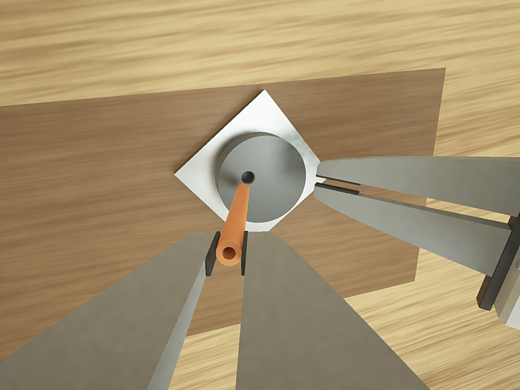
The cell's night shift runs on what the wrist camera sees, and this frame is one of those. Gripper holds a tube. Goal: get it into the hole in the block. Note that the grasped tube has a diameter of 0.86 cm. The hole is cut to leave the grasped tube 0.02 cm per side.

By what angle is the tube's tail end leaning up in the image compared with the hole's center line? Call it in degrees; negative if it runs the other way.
11

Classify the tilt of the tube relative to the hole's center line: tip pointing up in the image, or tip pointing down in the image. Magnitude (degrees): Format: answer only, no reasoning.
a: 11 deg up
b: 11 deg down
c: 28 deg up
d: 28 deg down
b

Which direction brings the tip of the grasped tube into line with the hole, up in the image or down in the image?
up

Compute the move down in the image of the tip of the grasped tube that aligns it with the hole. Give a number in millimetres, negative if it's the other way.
-5

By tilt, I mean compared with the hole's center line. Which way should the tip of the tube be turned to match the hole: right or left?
Left

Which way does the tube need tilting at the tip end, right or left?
Left

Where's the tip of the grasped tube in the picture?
[243, 189]

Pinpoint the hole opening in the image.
[248, 177]

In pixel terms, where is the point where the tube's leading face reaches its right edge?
[249, 189]

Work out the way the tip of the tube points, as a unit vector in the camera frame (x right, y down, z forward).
[0.00, -0.17, 0.98]

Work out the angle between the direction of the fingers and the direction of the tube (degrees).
0 deg

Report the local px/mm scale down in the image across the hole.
1.3

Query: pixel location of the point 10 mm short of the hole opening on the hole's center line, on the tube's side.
[251, 182]

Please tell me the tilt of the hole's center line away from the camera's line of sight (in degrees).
22 deg

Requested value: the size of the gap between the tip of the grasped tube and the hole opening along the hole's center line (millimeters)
11 mm

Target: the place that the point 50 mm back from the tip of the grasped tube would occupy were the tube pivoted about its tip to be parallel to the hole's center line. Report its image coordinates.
[262, 219]

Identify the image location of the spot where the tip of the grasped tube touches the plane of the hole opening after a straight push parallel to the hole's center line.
[240, 184]

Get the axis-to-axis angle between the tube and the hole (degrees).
18 deg
